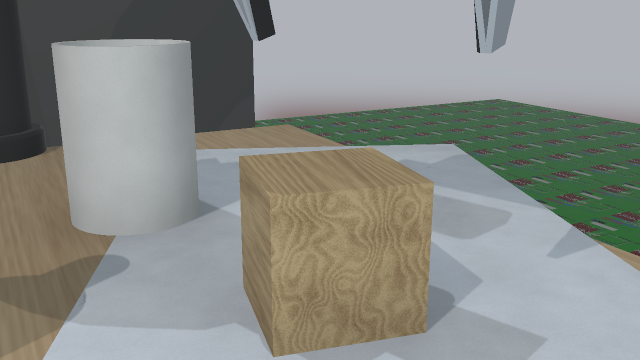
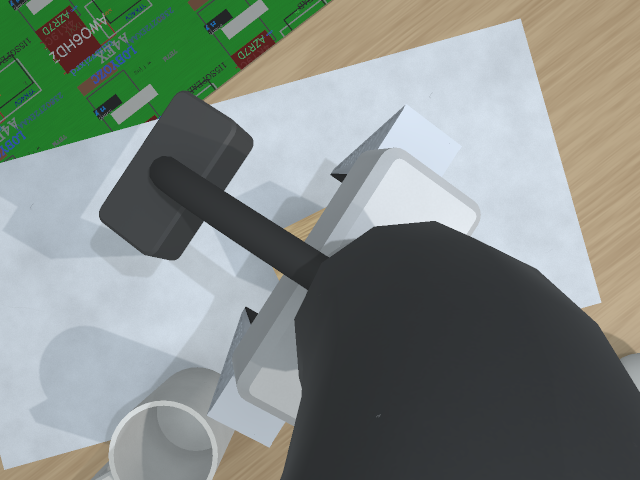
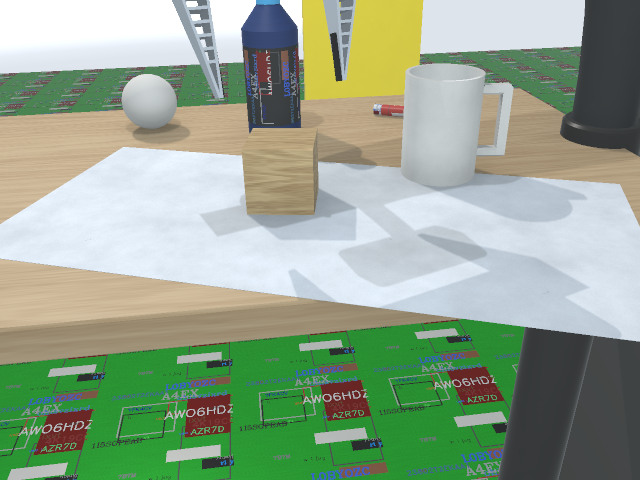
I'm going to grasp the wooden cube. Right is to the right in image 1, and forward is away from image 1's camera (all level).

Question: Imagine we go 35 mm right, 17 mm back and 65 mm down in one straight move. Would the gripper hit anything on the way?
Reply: Yes.
